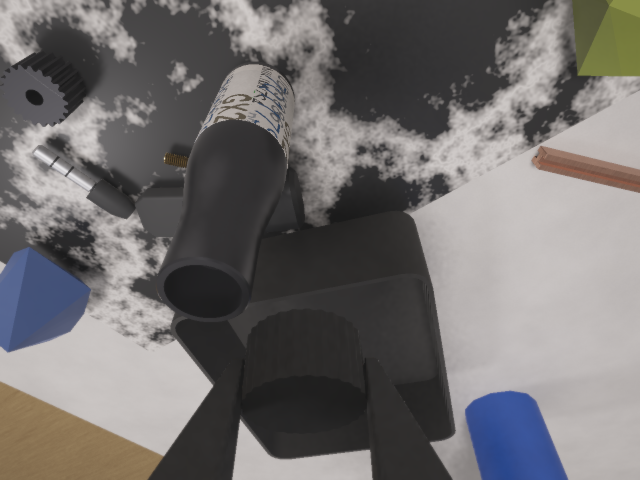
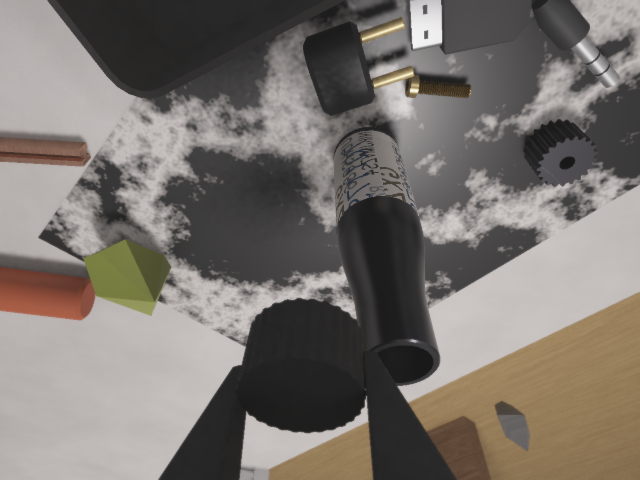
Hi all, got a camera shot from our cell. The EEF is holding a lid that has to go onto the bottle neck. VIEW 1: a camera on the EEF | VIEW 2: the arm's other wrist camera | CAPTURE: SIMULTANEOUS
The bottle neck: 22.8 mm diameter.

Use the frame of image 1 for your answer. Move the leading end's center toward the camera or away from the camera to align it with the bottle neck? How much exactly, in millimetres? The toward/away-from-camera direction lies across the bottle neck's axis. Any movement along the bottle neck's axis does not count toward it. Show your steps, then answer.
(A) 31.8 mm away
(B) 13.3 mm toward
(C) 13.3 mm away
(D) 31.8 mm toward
Image 1: leading end at (304, 343), bottle neck at (203, 293)
Image 2: leading end at (306, 338), bottle neck at (400, 365)
Let g be the gap along the axis, d the offset away from image 1's camera, and s the offset to the right in image 1
s ≈ 26.7 mm
In image 1 it looks 6.6 mm out along the axis: 0.75 g + 0.65 d - 0.11 s = 6.6
In image 2 it looks -9.3 mm out along the axis: 0.84 g - 0.53 d - 0.12 s = -9.3
Solving: g = 1.2 mm, d = 13.3 mm
Answer: B
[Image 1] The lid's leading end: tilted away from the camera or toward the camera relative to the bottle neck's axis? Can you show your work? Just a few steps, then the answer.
Leading end at (304, 343)
10 mm back along its center line: (304, 377)
If it were straight, that would be at (302, 376)
The difference has a component of 1.2 px away from the camera
At about 2.31 px/mm, that's 1.2 / 2.31 = 0.5 mm
Its tail end leans asin(0.5 / 10) = 3° that way, so its leading end points toward the camera
Answer: toward
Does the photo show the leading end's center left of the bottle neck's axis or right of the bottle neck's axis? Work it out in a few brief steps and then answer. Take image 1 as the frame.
Leading end at (304, 343), bottle neck at (203, 293)
Gap along the axis ≈ 1.2 mm
Pushed straight on, it lands at (304, 339)
Its miss has a component of 106.0 px right
Scale that way ≈ 3.97 px/mm
Offset = 106.0 / 3.97 = 26.7 mm
Answer: right
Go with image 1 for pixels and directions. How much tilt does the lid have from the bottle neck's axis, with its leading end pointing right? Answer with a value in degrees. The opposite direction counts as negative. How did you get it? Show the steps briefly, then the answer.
Leading end at (304, 343)
10 mm back along its center line: (304, 377)
If it were straight, that would be at (302, 376)
The difference has a component of 2.0 px right
At about 4.0 px/mm, that's 2.0 / 4.0 = 0.5 mm
Its tail end leans asin(0.5 / 10) = 3° that way, so its leading end points left
Answer: -3
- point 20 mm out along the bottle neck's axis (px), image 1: (183, 365)
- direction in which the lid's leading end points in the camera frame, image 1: [-0.04, -0.69, 0.72]
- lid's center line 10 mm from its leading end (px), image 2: (303, 371)
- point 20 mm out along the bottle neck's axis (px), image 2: (411, 434)
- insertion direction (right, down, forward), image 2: [0.00, -0.64, 0.77]
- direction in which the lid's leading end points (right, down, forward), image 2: [0.05, -0.60, 0.80]
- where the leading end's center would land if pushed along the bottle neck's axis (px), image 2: (306, 335)
